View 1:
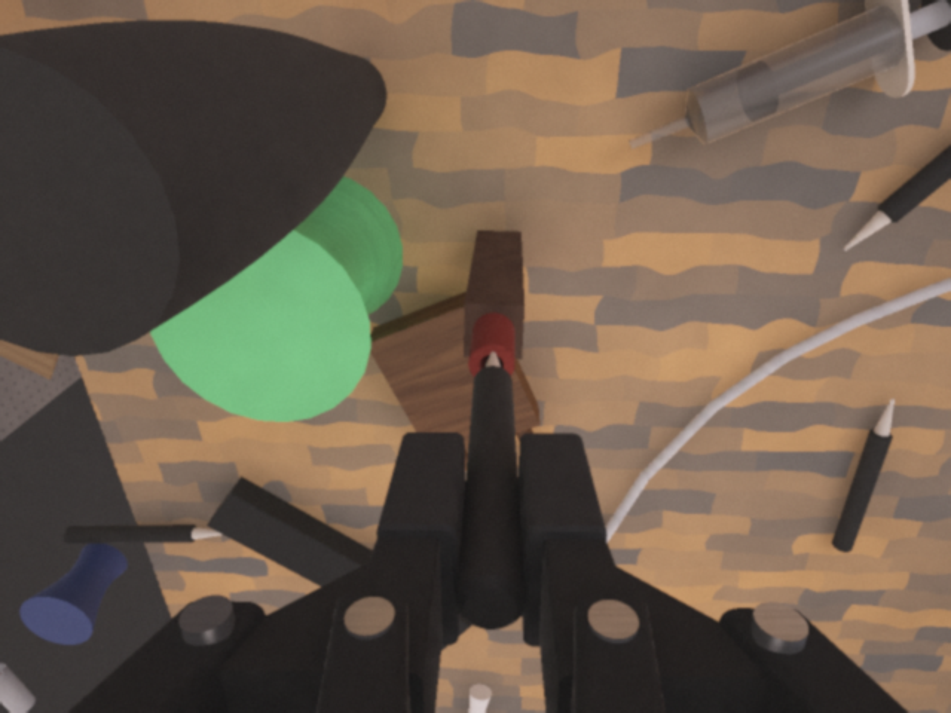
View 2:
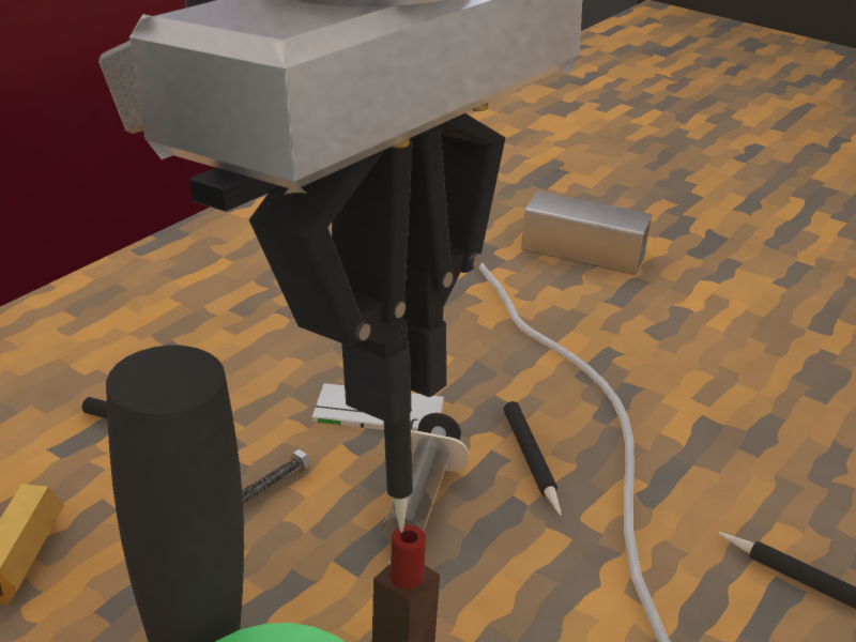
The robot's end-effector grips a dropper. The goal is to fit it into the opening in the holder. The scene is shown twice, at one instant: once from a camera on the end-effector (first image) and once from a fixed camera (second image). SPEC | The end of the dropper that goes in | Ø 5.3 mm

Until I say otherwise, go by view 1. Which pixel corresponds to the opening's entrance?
(491, 365)

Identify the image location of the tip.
(493, 353)

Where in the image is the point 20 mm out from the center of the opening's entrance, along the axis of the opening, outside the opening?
(488, 411)

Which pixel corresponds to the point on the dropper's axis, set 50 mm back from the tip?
(492, 472)

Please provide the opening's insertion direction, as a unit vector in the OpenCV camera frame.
[0.04, -0.47, 0.88]

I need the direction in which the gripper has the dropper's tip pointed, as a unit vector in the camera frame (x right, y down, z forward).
[0.02, -0.38, 0.93]

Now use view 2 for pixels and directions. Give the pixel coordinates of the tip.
(401, 531)

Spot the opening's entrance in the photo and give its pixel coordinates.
(408, 536)

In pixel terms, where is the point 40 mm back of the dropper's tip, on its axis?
(397, 429)

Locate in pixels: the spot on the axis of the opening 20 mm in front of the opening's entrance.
(411, 490)

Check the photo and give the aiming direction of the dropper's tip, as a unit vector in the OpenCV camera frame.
[0.02, 0.87, 0.48]

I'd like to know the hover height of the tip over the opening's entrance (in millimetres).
0.2 mm

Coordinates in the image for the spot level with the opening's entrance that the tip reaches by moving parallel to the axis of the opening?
(401, 531)

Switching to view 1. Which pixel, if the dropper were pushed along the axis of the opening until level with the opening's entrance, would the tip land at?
(493, 353)

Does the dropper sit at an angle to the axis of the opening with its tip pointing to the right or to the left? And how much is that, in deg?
Left, 1.1°

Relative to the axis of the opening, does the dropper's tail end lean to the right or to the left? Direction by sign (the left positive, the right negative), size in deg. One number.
-1.1

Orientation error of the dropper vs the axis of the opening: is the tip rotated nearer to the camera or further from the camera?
Further

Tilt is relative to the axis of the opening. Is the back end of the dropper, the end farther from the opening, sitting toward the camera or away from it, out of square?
Toward the camera

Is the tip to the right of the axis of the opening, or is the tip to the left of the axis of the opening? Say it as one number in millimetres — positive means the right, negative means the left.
0.2

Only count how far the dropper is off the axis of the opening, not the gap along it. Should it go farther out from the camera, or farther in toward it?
Farther out from the camera, 3.3 mm.

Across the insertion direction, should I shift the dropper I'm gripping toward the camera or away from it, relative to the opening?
I should shift it away from the camera.

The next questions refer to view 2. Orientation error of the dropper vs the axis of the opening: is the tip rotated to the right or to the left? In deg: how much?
Right, 3.8°
